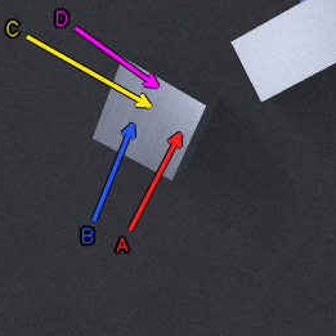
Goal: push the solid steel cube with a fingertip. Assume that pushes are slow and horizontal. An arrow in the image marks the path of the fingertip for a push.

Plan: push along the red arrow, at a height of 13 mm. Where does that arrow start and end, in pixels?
From (130, 229) to (179, 134)

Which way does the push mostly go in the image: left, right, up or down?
up

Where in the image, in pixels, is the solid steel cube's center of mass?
(159, 115)

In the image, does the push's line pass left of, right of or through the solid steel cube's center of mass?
Right of it

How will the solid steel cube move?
It slides, and turns counterclockwise by about 30° (seen from above).
